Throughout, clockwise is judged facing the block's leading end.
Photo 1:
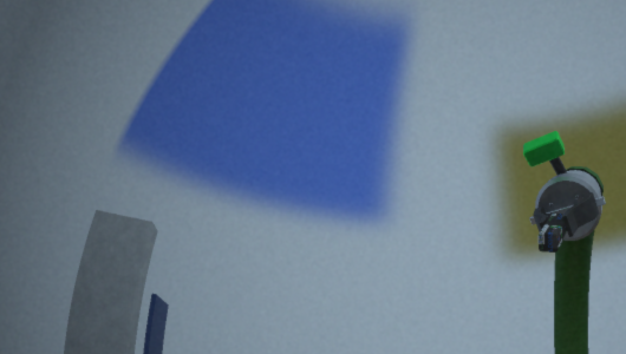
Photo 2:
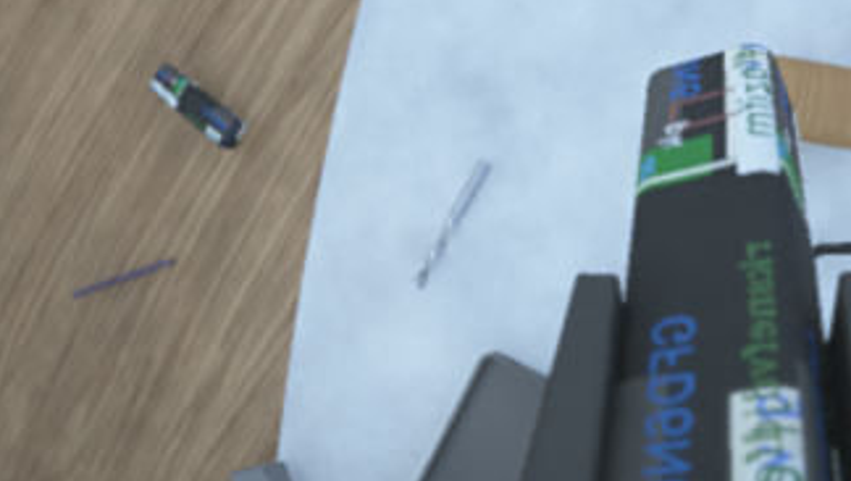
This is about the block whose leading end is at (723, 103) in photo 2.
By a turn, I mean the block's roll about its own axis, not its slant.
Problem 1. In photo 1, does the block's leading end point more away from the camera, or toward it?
toward
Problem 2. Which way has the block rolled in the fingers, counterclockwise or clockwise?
clockwise
